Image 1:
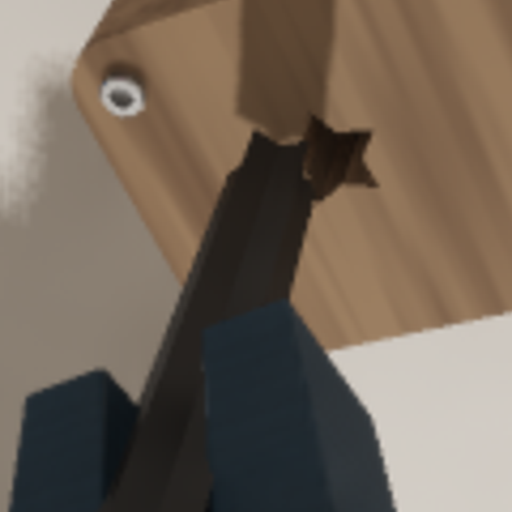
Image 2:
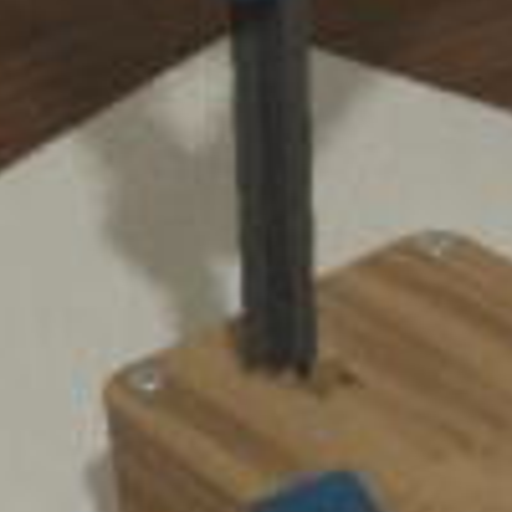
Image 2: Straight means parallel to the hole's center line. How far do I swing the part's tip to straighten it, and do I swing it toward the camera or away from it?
14°, away from the camera

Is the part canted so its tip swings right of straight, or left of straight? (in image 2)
Left

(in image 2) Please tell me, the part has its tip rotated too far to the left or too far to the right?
Too far to the left.

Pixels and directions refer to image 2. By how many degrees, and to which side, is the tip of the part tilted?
3° to the left

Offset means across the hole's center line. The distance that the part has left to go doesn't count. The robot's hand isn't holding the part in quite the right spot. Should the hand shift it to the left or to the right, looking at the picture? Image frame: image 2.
It should shift it to the right.

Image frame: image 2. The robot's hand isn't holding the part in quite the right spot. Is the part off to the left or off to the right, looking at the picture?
It's off to the left.

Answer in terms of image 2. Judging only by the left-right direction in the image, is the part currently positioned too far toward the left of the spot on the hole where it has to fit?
Yes
